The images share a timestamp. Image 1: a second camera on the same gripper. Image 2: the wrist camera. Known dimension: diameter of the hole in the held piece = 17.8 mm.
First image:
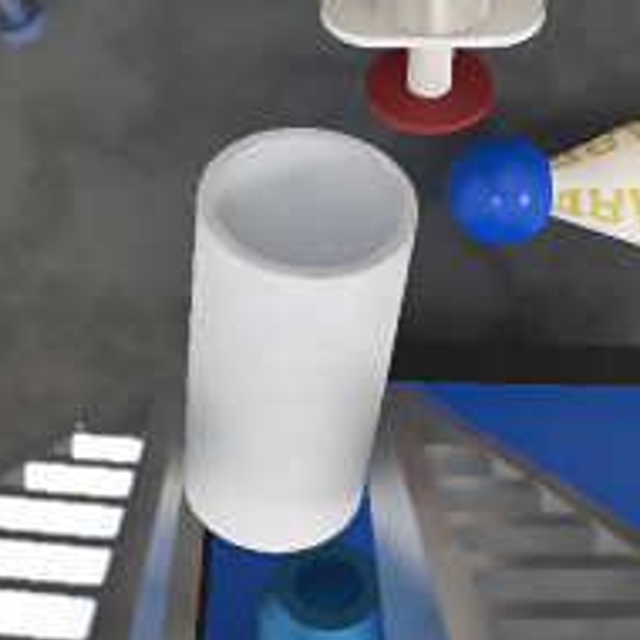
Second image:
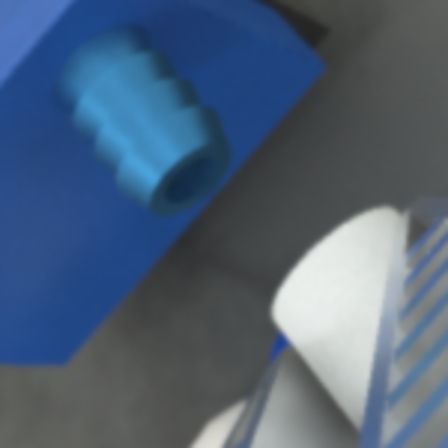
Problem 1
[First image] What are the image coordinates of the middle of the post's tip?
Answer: (328, 584)

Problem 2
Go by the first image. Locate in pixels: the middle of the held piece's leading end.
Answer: (273, 478)

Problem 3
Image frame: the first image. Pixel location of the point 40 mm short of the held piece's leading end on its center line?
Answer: (304, 229)

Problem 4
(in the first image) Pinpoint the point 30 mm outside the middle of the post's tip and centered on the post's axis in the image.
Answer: (349, 449)

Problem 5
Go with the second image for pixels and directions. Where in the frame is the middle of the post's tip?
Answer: (191, 180)

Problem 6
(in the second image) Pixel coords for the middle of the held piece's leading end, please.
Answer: (336, 264)

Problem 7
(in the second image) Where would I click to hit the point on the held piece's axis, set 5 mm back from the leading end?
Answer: (360, 294)

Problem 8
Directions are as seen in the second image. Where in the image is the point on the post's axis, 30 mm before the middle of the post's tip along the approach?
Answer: (323, 346)

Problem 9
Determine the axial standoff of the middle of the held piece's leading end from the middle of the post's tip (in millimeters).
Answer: 24.2 mm

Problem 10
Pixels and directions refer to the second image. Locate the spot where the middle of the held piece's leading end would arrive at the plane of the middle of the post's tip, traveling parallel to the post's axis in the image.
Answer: (228, 135)

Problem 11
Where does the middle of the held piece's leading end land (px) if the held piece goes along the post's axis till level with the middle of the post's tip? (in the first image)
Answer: (263, 585)

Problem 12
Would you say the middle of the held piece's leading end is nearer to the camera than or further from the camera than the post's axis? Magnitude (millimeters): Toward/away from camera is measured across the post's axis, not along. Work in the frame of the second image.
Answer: Nearer, 2.9 mm

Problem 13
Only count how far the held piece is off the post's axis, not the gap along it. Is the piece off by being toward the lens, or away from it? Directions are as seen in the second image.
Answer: Toward the lens, 2.9 mm.

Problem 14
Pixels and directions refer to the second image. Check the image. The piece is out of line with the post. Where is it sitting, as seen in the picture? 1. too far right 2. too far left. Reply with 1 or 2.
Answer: 1

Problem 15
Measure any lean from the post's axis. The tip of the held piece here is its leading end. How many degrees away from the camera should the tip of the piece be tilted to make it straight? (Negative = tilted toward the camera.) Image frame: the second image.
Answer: 2°

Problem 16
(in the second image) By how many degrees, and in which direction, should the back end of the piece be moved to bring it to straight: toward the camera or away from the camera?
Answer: 2°, toward the camera
